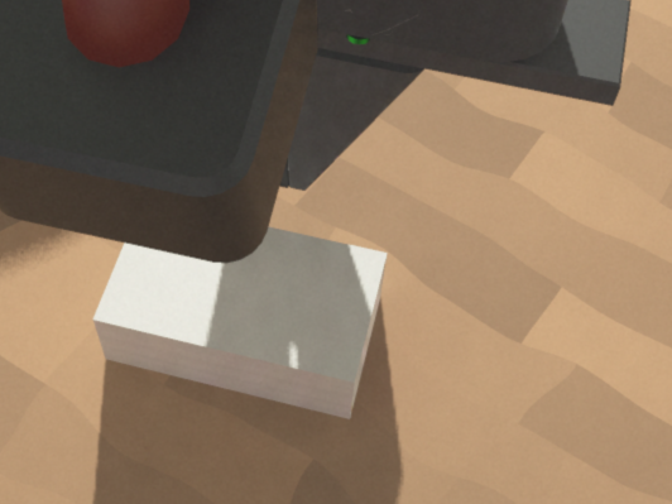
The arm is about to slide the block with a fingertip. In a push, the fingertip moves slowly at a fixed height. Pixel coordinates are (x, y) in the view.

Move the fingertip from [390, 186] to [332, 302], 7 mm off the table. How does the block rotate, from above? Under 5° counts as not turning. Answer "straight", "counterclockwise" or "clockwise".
clockwise
